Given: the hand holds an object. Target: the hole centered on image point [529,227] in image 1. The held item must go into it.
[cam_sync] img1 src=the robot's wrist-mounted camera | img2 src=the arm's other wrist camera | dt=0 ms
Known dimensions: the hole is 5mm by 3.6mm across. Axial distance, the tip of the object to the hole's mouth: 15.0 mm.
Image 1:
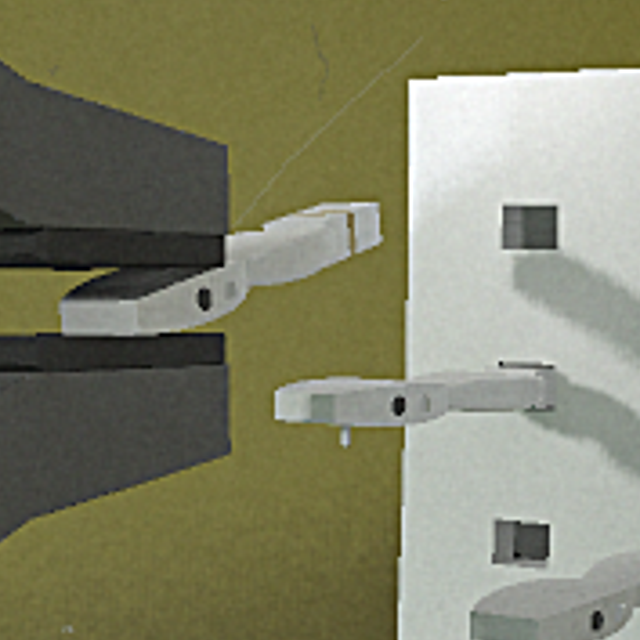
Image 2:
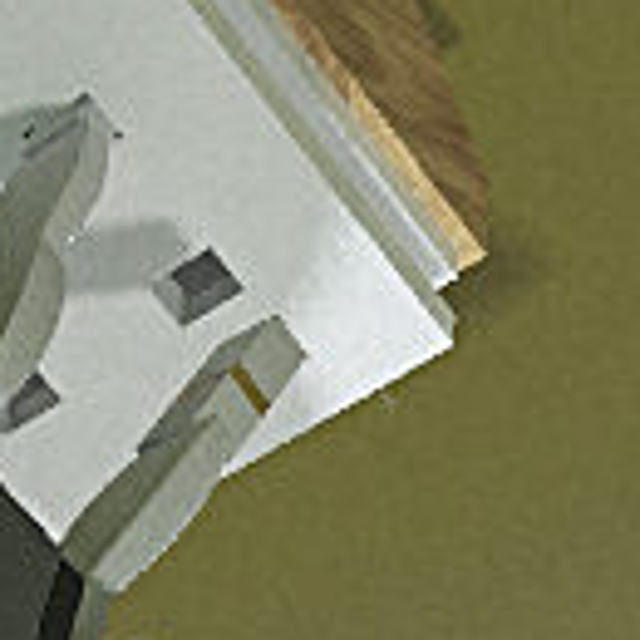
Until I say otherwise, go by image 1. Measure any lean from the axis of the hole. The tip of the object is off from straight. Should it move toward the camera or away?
toward
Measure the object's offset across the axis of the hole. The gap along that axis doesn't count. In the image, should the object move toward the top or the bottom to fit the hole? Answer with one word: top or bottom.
top
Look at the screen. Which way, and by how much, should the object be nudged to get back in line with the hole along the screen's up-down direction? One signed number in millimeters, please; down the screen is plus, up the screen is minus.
-0.7 mm
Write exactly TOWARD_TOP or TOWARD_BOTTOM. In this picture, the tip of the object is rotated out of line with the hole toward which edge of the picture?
TOWARD_TOP
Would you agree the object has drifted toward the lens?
No
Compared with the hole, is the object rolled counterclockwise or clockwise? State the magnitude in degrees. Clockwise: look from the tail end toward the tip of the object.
counterclockwise, 2°
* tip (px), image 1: (352, 223)
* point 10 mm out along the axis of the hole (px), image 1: (471, 222)
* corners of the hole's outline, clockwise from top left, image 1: (501, 204), (558, 203), (558, 250), (501, 249)
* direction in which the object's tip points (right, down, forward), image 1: [0.47, -0.16, 0.87]
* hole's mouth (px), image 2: (196, 288)
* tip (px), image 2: (264, 348)
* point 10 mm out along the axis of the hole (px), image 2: (175, 368)
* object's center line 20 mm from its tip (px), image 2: (118, 537)
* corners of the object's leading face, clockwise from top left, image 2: (220, 342), (277, 311), (309, 354), (251, 384)
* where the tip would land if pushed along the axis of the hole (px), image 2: (288, 227)
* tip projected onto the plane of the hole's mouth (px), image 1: (448, 230)
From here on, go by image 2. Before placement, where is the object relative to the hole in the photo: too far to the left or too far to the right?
It's too far to the right.
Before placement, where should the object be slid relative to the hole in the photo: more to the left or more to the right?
It should be slid more to the left.
